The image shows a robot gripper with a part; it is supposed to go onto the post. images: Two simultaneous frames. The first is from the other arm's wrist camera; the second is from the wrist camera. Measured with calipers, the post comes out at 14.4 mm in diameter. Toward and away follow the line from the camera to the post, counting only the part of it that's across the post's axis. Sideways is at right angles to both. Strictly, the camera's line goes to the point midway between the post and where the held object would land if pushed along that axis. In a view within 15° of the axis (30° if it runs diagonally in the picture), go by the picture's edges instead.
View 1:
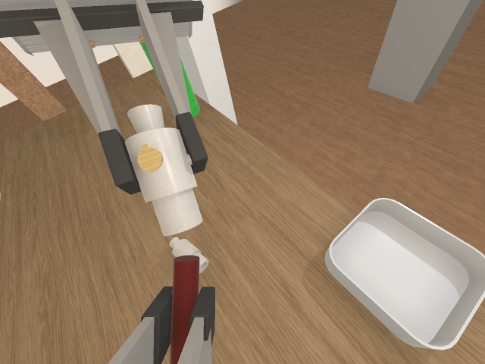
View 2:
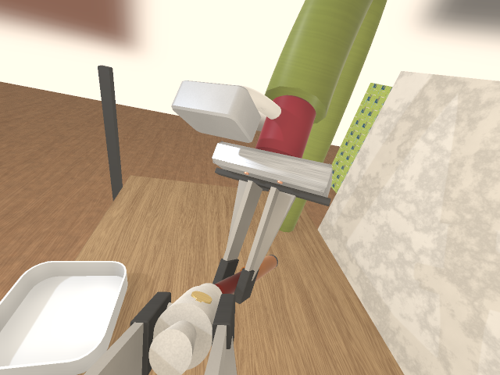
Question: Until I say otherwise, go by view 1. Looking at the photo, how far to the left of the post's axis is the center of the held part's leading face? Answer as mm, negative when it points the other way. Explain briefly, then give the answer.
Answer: Leading end at [183, 227], post at [186, 258]
Gap along the axis ≈ 17.7 mm
Pushed straight on, it lands at [182, 259]
Its miss has a component of 4.3 px left
Scale that way ≈ 1.82 px/mm
Offset = 4.3 / 1.82 = 2.4 mm
Answer: 2.4
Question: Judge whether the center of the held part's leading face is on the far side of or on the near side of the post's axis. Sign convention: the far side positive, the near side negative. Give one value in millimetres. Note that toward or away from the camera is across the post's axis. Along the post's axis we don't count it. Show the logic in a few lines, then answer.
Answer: View 1: leading end at [183, 227], post at [186, 258]
View 2: leading end at [207, 299], post at [216, 293]
Let g be the gap along the axis, d the offset away from view 1's camera, and s the offset to the right in view 1
s ≈ -2.4 mm
In view 1 it looks 16.8 mm out along the axis: 0.96 g + 0.27 d = 16.8
In view 2 it looks 0.6 mm across the axis (down is positive): 0.82 d - 0.57 s = 0.6
Solving: g = 17.8 mm, d = -0.9 mm
Answer: -0.9
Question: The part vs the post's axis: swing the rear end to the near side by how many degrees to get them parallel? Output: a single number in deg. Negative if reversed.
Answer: -3
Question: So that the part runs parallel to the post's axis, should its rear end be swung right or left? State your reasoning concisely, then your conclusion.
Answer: Leading end at [183, 227]
50 mm back along its center line: [155, 144]
If it were straight, that would be at [186, 142]
The difference has a component of 30.4 px left
At about 1.83 px/mm, that's 30.4 / 1.83 = 16.6 mm
Its rear end leans asin(16.6 / 50) = 19° that way, so its leading end points right
Answer: right
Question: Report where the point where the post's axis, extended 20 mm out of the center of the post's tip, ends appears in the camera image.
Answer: [188, 223]
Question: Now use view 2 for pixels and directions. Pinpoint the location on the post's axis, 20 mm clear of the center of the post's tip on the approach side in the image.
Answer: [203, 301]
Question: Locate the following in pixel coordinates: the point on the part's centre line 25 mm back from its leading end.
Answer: [198, 312]
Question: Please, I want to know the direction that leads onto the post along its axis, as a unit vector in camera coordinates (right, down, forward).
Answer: [0.36, 0.17, 0.92]
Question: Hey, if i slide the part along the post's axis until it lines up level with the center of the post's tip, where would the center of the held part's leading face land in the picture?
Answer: [219, 292]
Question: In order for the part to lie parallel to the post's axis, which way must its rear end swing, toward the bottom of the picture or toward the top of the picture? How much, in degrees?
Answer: 9° up
